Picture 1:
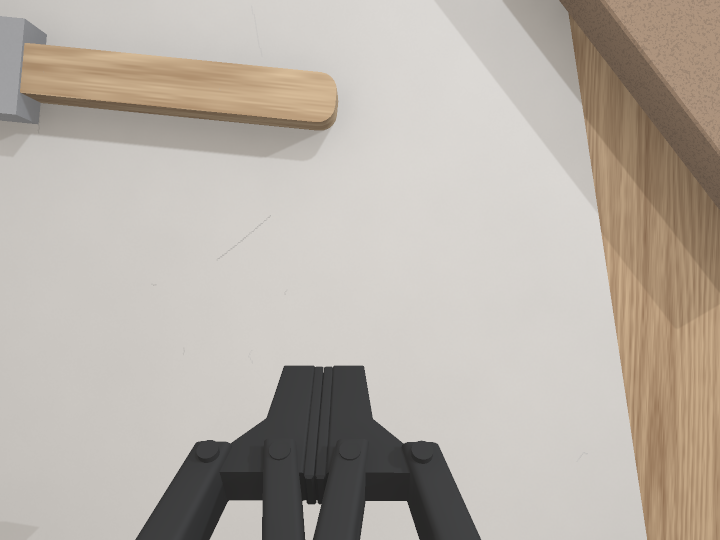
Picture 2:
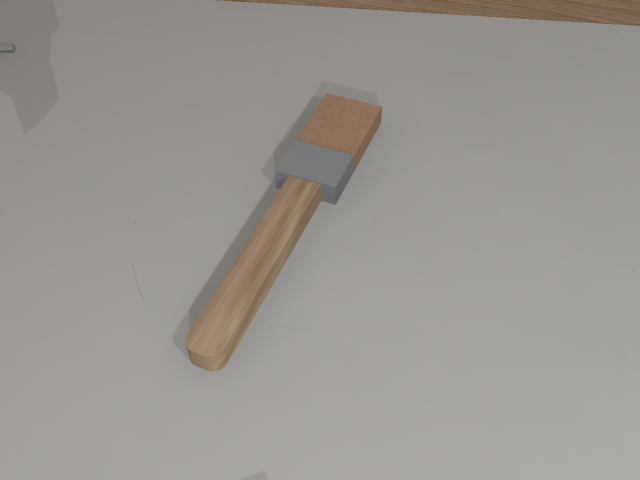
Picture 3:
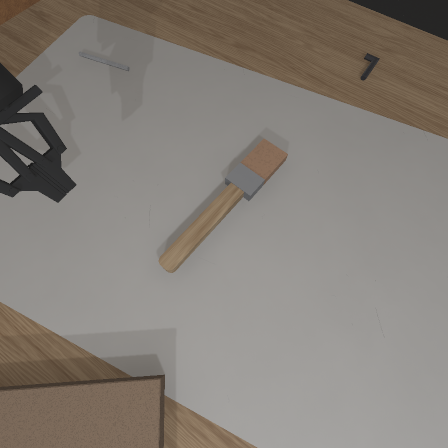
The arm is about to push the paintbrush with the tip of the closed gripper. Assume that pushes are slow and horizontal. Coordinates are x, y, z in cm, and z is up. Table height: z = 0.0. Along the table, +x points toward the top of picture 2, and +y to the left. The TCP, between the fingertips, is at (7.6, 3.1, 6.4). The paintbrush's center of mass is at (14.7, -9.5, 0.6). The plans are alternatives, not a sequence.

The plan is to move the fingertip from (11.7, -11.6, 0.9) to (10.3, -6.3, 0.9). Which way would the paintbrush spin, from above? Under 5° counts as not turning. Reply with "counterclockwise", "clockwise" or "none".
clockwise

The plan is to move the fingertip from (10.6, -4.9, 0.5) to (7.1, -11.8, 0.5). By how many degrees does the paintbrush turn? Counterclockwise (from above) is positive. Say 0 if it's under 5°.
34

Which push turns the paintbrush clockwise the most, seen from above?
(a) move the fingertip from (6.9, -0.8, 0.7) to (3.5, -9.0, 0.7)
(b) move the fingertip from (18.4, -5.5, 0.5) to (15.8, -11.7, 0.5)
(b)

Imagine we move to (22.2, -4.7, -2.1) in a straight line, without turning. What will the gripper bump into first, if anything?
The table

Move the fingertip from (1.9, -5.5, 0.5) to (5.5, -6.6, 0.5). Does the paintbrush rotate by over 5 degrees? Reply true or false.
false

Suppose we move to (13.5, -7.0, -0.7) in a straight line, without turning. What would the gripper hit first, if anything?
The table

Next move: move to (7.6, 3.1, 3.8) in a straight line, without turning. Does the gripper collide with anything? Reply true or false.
false

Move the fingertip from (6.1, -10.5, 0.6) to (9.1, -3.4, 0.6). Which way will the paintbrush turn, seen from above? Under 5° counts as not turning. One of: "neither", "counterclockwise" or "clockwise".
clockwise

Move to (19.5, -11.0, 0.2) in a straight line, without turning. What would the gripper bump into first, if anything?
The paintbrush

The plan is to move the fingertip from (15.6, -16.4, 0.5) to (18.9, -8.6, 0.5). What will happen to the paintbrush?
It slides, and turns counterclockwise by about 30° (seen from above).

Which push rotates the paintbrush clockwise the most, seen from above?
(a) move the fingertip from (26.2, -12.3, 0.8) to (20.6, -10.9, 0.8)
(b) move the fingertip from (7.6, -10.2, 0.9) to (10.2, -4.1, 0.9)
(b)

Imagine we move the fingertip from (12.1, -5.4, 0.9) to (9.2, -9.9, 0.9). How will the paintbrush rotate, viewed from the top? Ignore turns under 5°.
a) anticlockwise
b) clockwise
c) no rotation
a

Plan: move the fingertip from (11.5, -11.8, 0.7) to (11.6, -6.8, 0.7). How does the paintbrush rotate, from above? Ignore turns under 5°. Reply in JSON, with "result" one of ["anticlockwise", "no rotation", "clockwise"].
{"result": "clockwise"}

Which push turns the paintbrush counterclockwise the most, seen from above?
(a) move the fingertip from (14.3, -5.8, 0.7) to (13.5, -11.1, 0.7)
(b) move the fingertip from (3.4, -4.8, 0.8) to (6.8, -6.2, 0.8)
(a)
